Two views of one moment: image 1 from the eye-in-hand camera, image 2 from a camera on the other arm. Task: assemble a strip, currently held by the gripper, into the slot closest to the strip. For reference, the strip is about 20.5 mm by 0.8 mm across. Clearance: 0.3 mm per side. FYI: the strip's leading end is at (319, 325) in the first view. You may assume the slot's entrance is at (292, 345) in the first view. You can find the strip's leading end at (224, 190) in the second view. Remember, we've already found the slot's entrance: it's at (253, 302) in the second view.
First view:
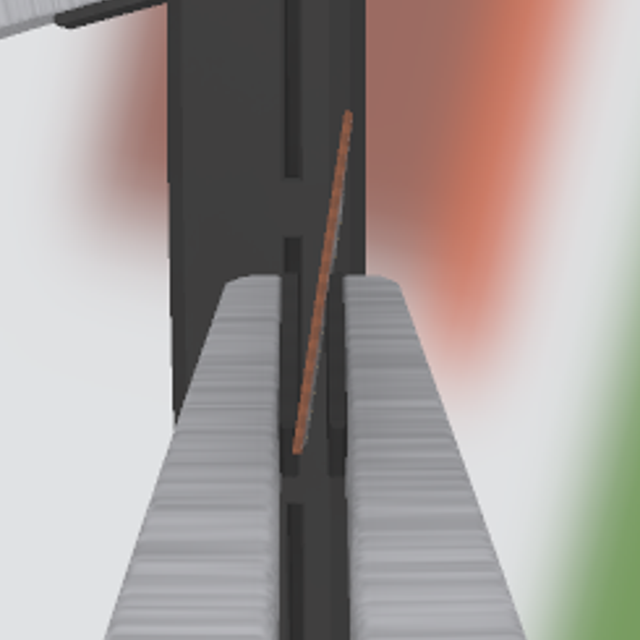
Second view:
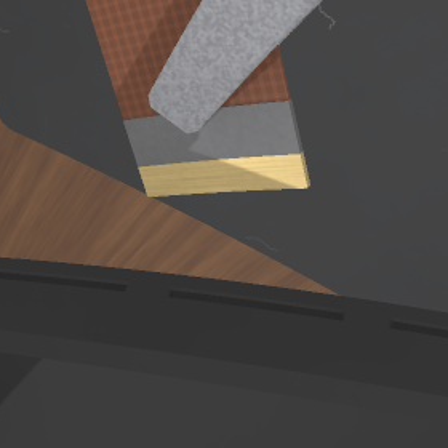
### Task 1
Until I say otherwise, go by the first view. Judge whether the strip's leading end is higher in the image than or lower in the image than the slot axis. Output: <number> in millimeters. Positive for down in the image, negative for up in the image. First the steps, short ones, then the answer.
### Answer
Tip at (319, 325), slot at (292, 345)
Gap along the axis ≈ 12.8 mm
Pushed straight in, it lands at (329, 305)
Its miss has a component of 40.1 px up in the image
Scale that way ≈ 10.06 px/mm
Offset = 40.1 / 10.06 = 4.0 mm
Answer: -4.0
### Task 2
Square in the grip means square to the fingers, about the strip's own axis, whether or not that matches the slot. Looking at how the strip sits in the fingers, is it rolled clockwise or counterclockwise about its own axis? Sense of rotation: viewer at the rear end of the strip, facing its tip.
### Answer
clockwise
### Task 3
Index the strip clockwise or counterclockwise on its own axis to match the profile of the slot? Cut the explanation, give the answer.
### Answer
counterclockwise
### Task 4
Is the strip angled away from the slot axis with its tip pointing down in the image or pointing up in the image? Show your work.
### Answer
Tip at (319, 325)
30 mm back along its center line: (322, 290)
If it were straight, that would be at (285, 398)
The difference has a component of 106.0 px up in the image
At about 15.44 px/mm, that's 106.0 / 15.44 = 6.9 mm
Its rear end leans asin(6.9 / 30) = 13° that way, so its tip points down in the image
Answer: down
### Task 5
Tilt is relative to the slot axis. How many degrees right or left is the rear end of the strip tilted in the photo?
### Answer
4° right.
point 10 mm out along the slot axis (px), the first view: (282, 364)
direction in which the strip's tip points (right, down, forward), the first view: [-0.03, 0.01, 1.00]
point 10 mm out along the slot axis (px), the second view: (251, 231)
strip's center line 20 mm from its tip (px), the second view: (178, 22)
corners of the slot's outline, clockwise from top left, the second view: (171, 288), (343, 311), (341, 319), (167, 295)
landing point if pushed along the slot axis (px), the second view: (229, 280)
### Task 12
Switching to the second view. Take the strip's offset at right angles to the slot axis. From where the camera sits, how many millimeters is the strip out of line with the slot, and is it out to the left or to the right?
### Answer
2.8 mm, to the left
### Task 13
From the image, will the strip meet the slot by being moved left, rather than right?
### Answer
No
